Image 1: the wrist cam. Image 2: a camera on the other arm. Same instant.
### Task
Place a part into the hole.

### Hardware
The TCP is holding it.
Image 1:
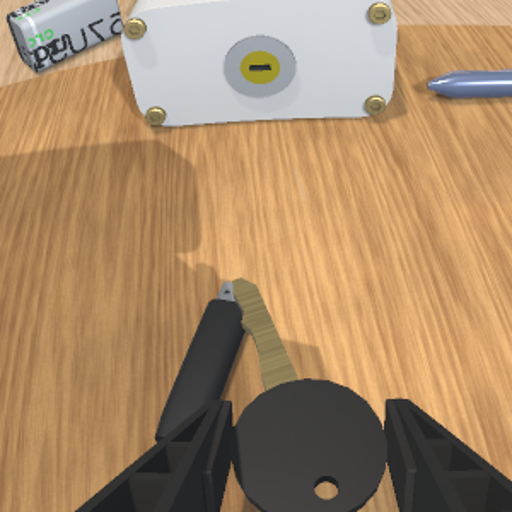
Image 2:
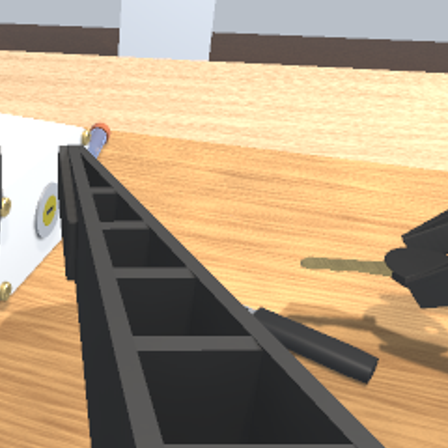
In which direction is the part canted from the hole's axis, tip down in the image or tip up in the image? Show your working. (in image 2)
Tip at [301, 263]
30 mm back along its center line: [399, 269]
If it were straight, that would be at [407, 288]
The difference has a component of 17.0 px up in the image
At about 3.22 px/mm, that's 17.0 / 3.22 = 5.3 mm
Its rear end leans asin(5.3 / 30) = 10° that way, so its tip points down in the image
Final answer: Down
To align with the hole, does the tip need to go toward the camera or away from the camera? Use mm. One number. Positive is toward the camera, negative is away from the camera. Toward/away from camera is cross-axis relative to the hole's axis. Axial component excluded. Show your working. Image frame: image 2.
Image 2: tip at [301, 263], hole at [49, 210]
Image 1: tip at [237, 282], hole at [260, 67]
Let g be the gap along the axis, d the offset away from image 2's camera, and s the offset downward in image 2
s ≈ -2.4 mm
In image 2 it looks 83.2 mm out along the axis: 0.93 g + 0.37 d = 83.2
In image 1 it looks -0.8 mm across the axis (right is positive): 0.94 d - 0.35 s = -0.8
Solving: g = 90.2 mm, d = -1.7 mm
Final answer: -1.7
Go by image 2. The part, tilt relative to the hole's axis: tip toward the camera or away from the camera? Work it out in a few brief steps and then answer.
If it were straight, the part would be seen about 90° from end-on
It's seen about 108° from end-on
Its rear end leans 108 - 90 = 18° away from the camera, so its tip points toward the camera
Final answer: Toward
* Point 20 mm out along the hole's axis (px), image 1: [256, 101]
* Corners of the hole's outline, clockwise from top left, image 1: [249, 65], [270, 64], [271, 70], [249, 71]
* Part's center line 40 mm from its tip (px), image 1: [311, 454]
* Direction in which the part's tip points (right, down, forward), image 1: [-0.36, -0.81, 0.46]
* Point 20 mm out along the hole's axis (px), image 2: [98, 222]
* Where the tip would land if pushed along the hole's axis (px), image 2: [49, 203]
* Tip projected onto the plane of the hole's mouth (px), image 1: [258, 59]
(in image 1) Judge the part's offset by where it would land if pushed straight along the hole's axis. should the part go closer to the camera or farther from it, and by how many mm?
farther from the camera, 2.9 mm
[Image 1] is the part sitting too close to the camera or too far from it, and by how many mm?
too close to the camera, 2.9 mm
